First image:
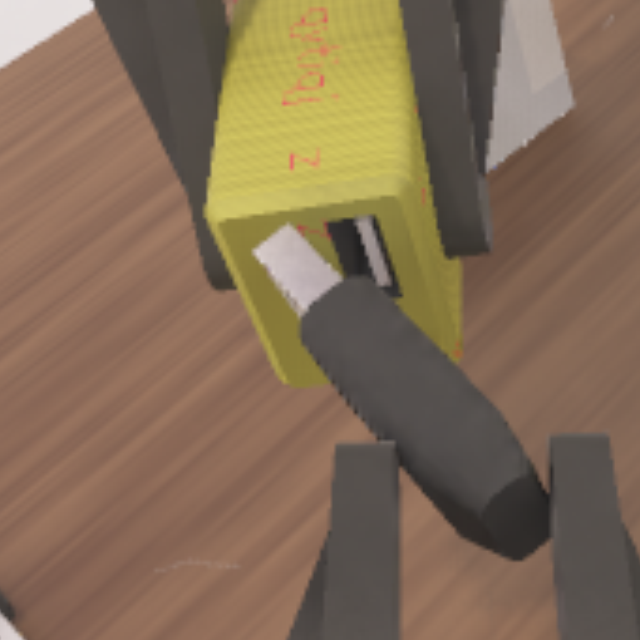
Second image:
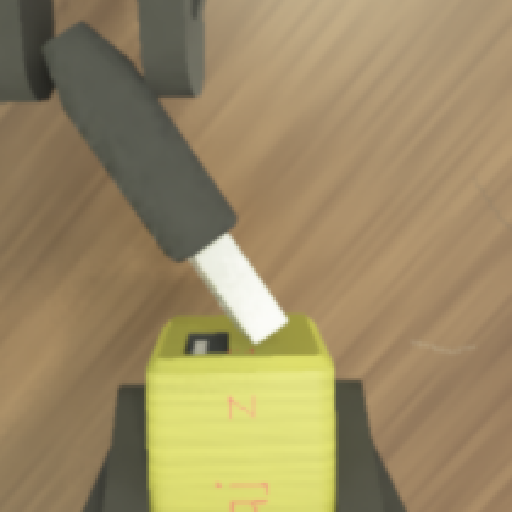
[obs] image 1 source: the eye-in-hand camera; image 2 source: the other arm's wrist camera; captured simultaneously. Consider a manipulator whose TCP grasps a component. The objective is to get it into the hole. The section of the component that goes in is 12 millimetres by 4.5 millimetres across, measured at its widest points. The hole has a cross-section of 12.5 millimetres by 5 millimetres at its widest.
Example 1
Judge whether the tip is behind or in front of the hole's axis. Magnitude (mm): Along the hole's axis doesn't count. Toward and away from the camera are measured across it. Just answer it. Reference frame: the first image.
In front, 0.2 mm
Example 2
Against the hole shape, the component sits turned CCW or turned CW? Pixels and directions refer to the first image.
CCW
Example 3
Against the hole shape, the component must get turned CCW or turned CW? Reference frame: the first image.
CW
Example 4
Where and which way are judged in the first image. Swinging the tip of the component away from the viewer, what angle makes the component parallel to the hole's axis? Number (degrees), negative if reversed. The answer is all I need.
-14
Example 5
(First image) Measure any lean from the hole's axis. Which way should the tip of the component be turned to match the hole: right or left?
Right
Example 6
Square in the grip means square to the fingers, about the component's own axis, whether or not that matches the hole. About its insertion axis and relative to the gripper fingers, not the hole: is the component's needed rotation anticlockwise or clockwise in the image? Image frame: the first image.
clockwise
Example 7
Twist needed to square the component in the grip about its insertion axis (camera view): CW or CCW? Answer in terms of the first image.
CW
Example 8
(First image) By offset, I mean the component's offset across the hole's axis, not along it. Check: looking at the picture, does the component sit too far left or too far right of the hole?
Too far left
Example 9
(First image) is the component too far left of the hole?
yes
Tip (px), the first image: (296, 273)
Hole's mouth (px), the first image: (365, 261)
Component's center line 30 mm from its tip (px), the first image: (463, 456)
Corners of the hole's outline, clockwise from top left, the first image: (324, 221), (375, 214), (403, 298), (355, 304)
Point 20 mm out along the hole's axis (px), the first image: (360, 427)
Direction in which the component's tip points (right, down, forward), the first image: [-0.55, -0.49, 0.68]
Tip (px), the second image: (261, 325)
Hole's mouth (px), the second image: (207, 342)
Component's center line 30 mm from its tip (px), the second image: (109, 105)
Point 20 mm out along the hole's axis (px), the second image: (203, 169)
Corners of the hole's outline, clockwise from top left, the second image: (188, 332), (229, 331), (228, 353), (182, 354)
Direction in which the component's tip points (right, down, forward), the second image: [0.55, 0.82, 0.17]
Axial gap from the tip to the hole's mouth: 2.2 mm
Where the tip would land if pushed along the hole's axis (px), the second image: (262, 344)
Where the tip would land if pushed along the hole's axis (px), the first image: (297, 256)
